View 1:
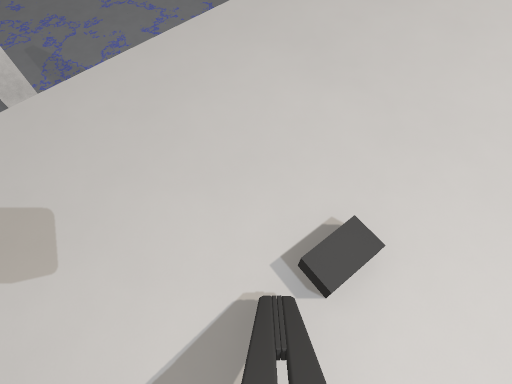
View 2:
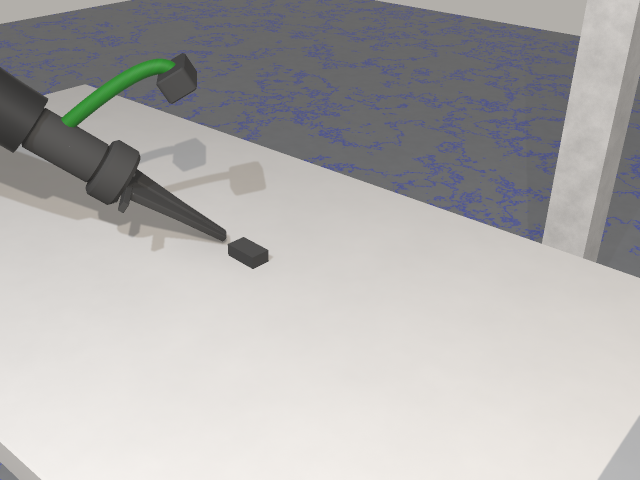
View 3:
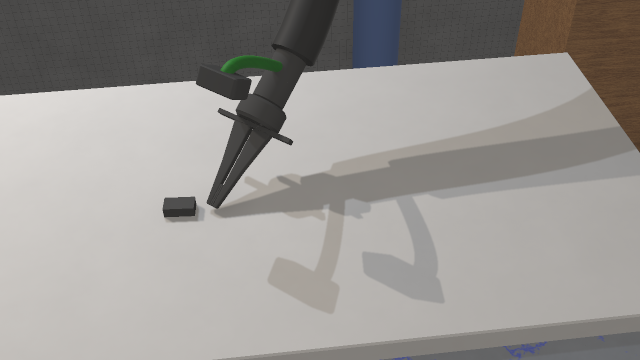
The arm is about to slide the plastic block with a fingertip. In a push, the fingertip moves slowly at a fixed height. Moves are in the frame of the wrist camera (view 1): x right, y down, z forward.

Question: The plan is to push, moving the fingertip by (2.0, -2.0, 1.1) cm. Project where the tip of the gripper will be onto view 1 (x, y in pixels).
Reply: (314, 252)

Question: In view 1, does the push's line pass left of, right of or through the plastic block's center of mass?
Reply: Left of it

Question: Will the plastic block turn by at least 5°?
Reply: Yes
